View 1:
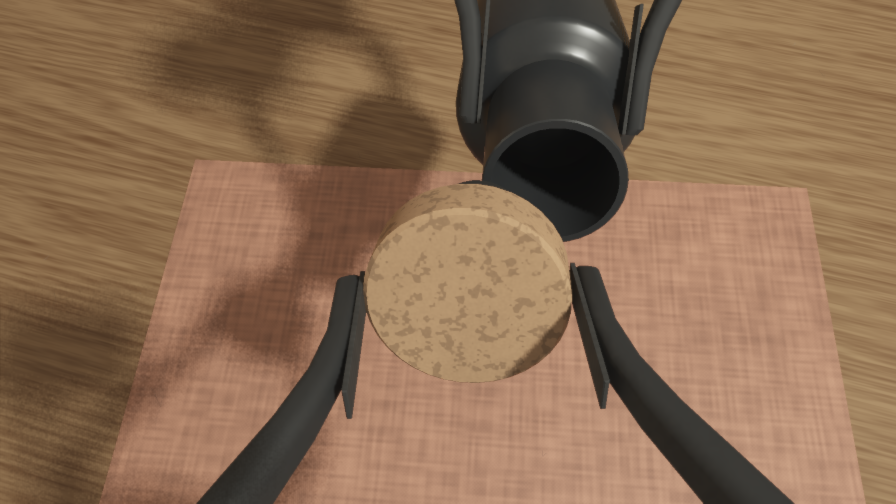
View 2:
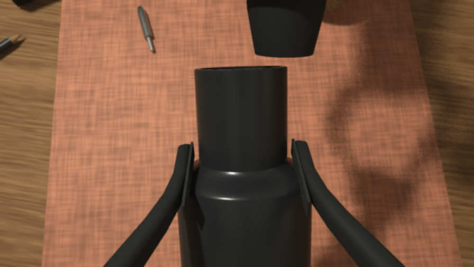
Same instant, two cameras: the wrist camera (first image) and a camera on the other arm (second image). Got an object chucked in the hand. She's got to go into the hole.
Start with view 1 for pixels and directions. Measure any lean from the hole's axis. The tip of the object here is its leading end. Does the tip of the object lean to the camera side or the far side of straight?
It leans to the far side, by 8°.
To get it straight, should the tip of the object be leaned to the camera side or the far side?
Lean it 8° to the camera side.
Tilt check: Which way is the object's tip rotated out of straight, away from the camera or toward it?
The tip is rotated 8° away from the camera.
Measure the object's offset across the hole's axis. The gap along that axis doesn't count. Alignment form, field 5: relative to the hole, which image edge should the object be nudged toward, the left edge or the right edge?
Right edge
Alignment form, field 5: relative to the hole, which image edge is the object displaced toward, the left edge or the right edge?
Left edge
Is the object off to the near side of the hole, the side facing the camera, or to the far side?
far
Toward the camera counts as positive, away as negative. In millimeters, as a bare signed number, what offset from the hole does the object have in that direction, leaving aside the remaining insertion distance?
-8.7
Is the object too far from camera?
Yes
